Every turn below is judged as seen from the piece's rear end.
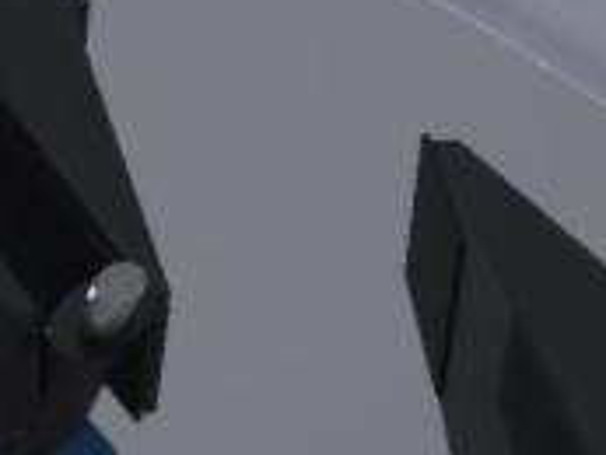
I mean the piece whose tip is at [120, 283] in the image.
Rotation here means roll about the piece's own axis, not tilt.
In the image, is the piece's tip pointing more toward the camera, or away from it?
Toward
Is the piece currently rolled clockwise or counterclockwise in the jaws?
Clockwise
